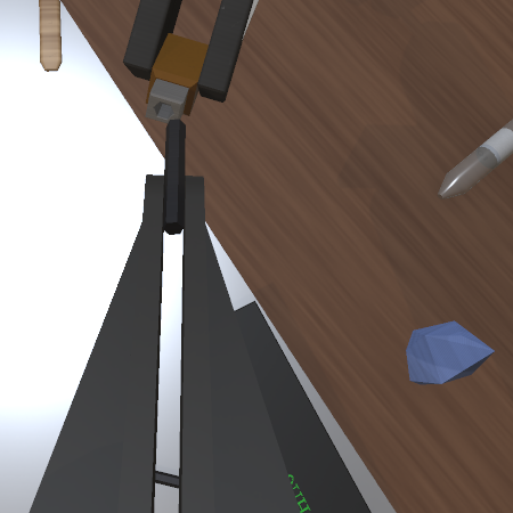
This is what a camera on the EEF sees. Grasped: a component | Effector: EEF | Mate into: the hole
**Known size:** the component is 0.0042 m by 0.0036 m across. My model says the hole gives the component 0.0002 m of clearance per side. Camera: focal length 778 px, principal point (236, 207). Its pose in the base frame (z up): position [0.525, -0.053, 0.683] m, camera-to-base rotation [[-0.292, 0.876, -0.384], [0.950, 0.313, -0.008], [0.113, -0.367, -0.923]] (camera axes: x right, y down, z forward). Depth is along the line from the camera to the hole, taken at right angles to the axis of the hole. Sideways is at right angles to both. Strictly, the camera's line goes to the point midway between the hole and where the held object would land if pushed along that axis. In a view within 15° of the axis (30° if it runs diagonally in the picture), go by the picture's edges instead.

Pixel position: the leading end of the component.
(175, 125)
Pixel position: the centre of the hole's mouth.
(163, 110)
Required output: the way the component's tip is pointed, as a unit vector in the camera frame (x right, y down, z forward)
[-0.04, -0.69, 0.73]
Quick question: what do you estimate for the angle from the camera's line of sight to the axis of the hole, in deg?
37°
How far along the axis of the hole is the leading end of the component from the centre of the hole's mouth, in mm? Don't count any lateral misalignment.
4 mm
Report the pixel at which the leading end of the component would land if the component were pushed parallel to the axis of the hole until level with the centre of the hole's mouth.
(180, 114)
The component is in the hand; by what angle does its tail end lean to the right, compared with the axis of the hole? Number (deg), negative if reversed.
12
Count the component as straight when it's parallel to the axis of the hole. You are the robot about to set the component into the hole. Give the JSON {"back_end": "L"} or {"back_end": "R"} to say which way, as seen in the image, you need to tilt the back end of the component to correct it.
{"back_end": "L"}
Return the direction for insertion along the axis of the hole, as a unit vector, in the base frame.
[-0.91, -0.05, -0.42]
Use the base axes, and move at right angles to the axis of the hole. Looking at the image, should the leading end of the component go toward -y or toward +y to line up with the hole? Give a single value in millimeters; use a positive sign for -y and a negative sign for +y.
4
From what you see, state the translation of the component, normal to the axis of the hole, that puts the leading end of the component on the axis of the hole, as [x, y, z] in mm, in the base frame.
[0.3, -3.6, -0.2]
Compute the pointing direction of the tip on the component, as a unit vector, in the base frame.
[-0.87, -0.26, -0.42]
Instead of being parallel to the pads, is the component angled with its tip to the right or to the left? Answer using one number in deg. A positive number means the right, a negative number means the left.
0
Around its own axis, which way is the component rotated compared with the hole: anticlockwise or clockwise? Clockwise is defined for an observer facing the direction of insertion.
anticlockwise
